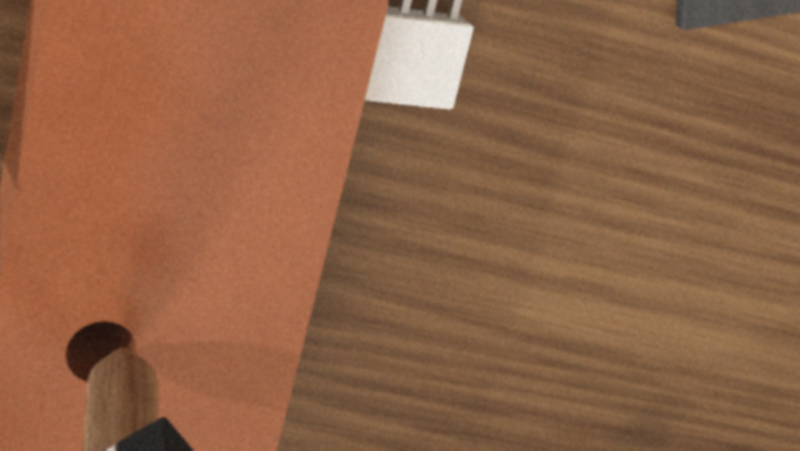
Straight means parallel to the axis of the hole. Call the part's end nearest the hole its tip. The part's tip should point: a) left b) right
a

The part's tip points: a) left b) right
b

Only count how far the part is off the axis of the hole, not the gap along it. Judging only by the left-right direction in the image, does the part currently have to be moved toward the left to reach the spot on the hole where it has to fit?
Yes
